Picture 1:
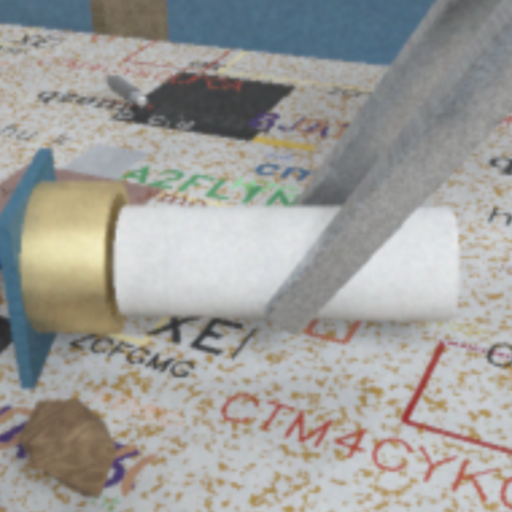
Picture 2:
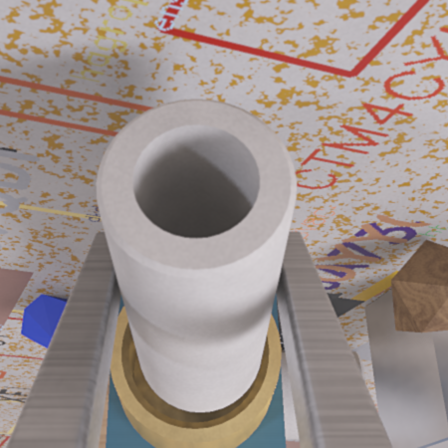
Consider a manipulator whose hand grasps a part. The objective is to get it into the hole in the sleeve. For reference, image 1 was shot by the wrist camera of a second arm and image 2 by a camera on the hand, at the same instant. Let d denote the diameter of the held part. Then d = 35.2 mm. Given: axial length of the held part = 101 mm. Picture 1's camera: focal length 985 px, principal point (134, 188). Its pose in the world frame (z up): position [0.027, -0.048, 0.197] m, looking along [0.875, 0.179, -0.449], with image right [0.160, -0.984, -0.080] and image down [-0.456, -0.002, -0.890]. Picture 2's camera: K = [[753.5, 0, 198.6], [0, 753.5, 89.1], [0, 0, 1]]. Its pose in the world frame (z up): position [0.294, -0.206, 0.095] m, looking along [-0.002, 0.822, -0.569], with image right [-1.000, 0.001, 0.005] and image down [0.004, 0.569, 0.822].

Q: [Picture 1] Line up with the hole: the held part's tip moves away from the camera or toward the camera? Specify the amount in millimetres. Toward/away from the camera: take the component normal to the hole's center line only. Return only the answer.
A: away, 1.1 mm
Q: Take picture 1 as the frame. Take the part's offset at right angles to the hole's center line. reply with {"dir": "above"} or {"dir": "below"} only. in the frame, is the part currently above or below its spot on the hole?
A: {"dir": "below"}
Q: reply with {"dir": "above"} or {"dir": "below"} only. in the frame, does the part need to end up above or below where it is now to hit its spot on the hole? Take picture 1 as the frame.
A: {"dir": "above"}
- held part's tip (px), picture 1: (124, 260)
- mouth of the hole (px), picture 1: (119, 257)
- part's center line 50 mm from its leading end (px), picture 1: (281, 262)
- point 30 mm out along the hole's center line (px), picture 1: (211, 259)
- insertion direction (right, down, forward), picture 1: [-0.98, 0.00, 0.18]
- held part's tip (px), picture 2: (200, 346)
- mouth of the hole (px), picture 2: (195, 349)
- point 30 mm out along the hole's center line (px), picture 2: (194, 315)
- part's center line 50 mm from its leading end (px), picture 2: (198, 284)
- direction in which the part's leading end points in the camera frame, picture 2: [0.01, 0.57, 0.82]
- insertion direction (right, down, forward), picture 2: [0.00, 0.57, 0.82]
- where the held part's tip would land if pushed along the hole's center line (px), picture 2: (200, 348)
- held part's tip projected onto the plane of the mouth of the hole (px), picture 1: (118, 260)
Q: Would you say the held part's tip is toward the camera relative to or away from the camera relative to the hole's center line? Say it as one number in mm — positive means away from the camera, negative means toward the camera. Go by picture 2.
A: 0.2
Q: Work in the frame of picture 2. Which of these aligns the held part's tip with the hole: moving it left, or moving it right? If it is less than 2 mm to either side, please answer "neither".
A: neither
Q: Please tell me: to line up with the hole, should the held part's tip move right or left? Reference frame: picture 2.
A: left
